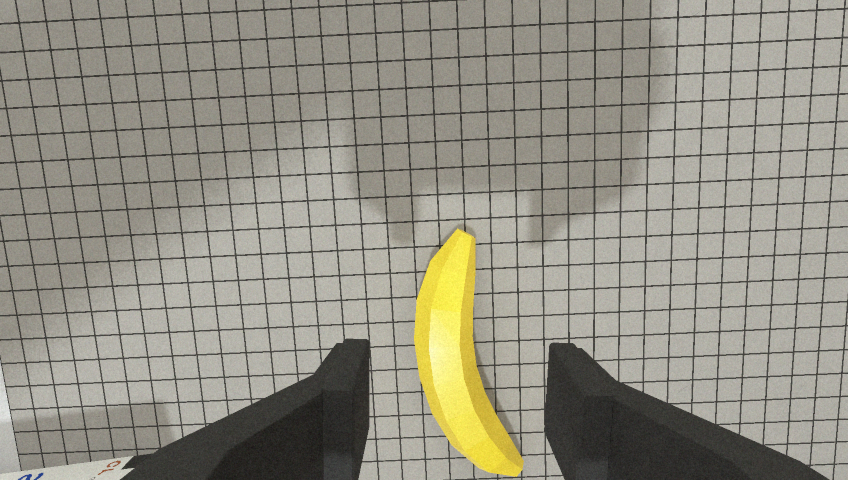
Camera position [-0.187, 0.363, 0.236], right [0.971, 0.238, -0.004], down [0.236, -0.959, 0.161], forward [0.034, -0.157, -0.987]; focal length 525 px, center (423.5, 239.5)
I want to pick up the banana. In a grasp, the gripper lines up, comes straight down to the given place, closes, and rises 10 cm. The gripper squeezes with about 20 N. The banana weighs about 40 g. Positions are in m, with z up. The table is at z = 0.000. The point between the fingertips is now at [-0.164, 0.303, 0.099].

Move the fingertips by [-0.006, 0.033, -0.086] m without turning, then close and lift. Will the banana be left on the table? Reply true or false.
true
